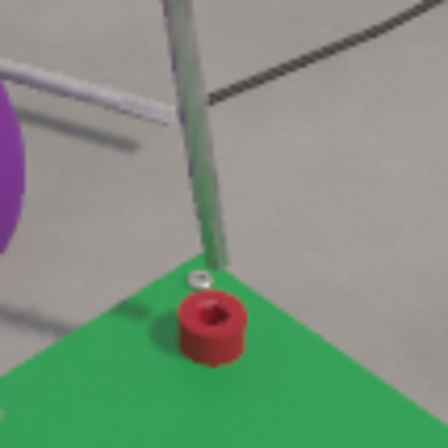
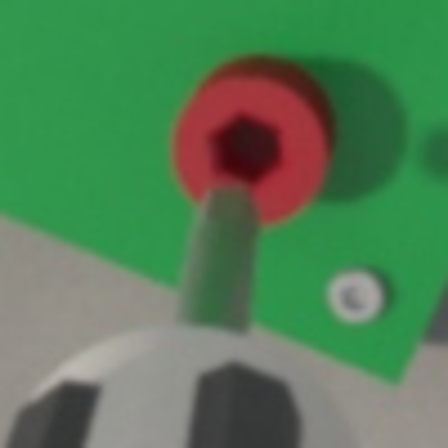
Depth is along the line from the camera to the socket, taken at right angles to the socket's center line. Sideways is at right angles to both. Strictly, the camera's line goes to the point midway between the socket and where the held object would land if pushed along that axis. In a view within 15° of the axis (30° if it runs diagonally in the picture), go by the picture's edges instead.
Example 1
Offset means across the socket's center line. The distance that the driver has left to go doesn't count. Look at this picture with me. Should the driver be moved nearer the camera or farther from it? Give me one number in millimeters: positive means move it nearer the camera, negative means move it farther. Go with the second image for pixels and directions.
+1.2 mm
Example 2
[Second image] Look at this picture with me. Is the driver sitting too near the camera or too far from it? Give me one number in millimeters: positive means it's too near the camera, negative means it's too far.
-1.2 mm
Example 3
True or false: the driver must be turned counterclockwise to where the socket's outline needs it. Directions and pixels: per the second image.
False
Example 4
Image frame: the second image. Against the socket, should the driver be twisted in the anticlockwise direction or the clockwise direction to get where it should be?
clockwise
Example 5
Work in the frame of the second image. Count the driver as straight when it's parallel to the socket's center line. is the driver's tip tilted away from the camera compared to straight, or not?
yes
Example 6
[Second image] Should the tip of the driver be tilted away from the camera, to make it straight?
No
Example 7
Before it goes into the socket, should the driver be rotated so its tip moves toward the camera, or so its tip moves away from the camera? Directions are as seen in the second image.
It should be rotated so its tip moves toward the camera.
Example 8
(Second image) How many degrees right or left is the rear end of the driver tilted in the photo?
4.1° right.
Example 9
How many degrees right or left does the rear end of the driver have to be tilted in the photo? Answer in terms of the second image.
4.1° left.
